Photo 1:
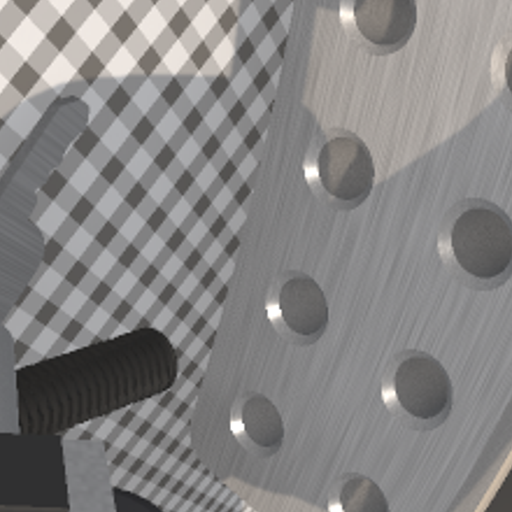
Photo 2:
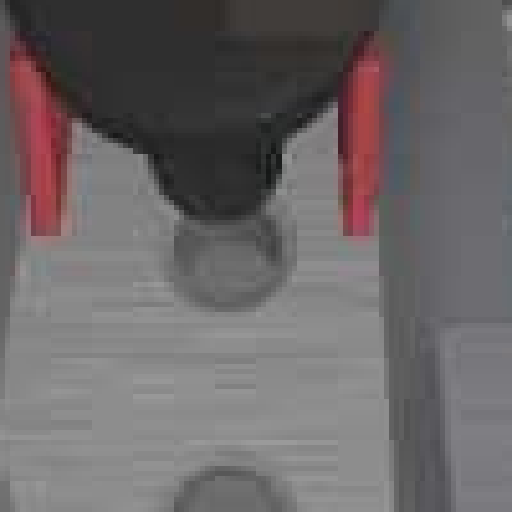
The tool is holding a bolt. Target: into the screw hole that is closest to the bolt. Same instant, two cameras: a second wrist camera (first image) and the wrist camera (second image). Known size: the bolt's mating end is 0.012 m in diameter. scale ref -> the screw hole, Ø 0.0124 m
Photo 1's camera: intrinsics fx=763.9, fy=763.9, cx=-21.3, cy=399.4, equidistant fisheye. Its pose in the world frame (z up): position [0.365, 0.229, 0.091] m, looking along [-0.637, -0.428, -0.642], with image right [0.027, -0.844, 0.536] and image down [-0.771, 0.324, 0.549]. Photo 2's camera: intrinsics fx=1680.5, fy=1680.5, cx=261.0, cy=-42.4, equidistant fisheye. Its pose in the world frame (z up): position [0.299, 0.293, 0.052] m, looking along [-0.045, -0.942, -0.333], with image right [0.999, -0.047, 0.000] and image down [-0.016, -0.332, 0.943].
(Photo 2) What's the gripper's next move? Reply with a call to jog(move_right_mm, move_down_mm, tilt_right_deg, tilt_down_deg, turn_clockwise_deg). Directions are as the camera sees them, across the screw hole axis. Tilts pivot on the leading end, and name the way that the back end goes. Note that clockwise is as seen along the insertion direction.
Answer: jog(0.0, 0.2, 0, 0, 0)
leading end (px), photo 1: (155, 359)
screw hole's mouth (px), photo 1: (296, 308)
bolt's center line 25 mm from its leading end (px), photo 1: (41, 399)
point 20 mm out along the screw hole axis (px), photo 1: (237, 330)
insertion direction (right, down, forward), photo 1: [0.84, -0.29, 0.46]
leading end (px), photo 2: (217, 161)
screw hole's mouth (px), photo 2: (226, 242)
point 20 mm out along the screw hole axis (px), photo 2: (222, 209)
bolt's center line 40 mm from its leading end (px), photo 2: (203, 32)
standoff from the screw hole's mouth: 42.4 mm
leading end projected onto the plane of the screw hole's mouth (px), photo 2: (226, 240)
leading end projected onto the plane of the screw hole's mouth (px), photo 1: (295, 308)
